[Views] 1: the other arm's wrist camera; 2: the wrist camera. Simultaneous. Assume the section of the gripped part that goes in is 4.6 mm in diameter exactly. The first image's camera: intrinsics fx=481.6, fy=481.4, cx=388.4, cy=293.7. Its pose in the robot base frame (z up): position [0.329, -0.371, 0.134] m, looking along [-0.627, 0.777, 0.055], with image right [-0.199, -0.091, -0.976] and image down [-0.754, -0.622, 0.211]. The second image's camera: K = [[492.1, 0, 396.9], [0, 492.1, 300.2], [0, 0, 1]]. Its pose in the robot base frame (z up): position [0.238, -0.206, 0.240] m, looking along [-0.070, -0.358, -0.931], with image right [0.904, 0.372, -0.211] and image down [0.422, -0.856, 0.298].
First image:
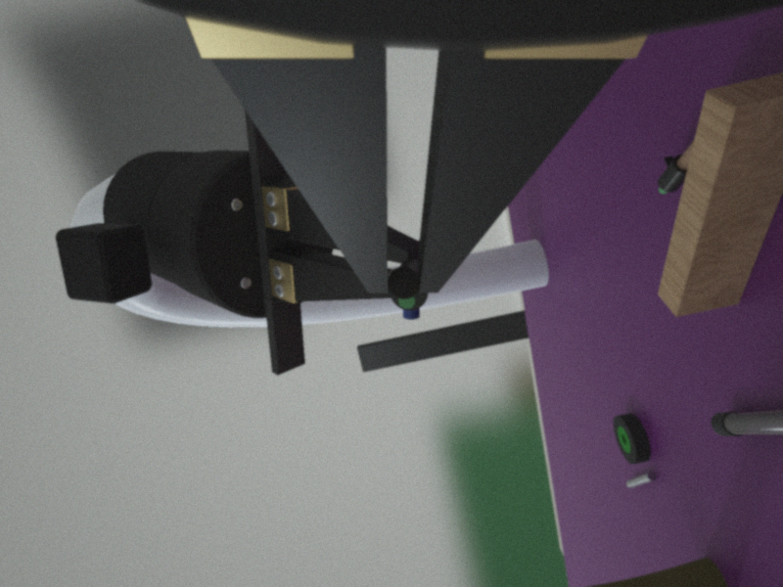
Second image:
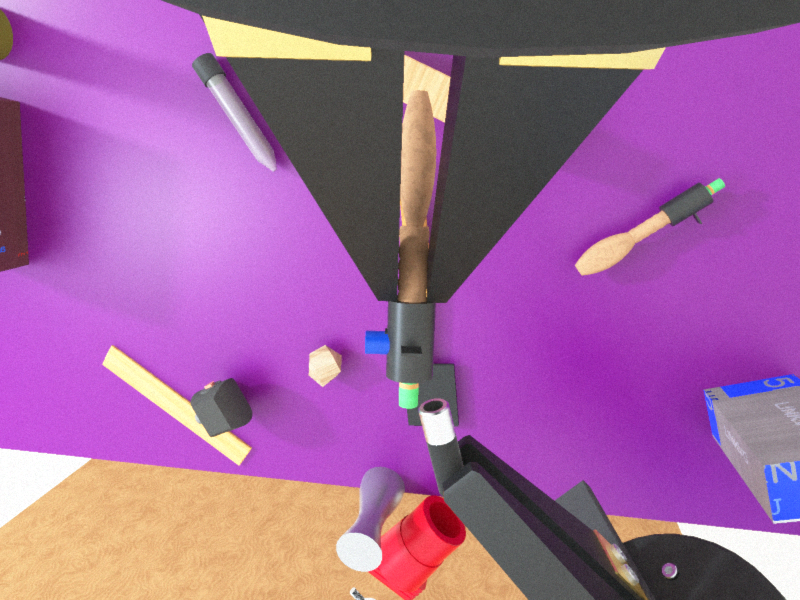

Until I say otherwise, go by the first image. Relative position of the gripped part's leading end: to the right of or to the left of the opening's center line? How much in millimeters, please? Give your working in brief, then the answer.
Tip at (406, 301), opening at (401, 280)
Gap along the axis ≈ 0.8 mm
Pushed straight in, it lands at (406, 301)
Its miss has a component of 5.8 px to the right
Scale that way ≈ 3.64 px/mm
Offset = 5.8 / 3.64 = 1.6 mm
So: right, 1.6 mm

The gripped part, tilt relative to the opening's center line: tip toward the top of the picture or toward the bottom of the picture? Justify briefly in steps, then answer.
Tip at (406, 301)
30 mm back along its center line: (414, 271)
If it were straight, that would be at (403, 294)
The difference has a component of 23.3 px toward the top of the picture
At about 2.96 px/mm, that's 23.3 / 2.96 = 7.9 mm
Its back end leans asin(7.9 / 30) = 15° that way, so its tip points toward the bottom of the picture
So: down

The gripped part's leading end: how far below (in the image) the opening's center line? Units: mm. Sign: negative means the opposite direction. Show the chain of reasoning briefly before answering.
Tip at (406, 301), opening at (401, 280)
Gap along the axis ≈ 0.8 mm
Pushed straight in, it lands at (406, 301)
Its miss has a component of 21.2 px toward the bottom of the picture
Scale that way ≈ 3.63 px/mm
Offset = 21.2 / 3.63 = 5.8 mm
So: 5.8
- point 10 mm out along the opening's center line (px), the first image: (400, 279)
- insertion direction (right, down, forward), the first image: [0.00, 0.06, -1.00]
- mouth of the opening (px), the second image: (433, 405)
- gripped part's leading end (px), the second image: (408, 404)
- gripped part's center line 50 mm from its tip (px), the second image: (415, 192)
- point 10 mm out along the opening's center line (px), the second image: (423, 368)
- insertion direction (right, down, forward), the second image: [0.23, 0.93, 0.29]
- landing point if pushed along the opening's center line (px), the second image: (409, 407)

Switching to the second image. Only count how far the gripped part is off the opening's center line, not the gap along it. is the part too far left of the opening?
yes

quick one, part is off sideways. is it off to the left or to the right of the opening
to the left
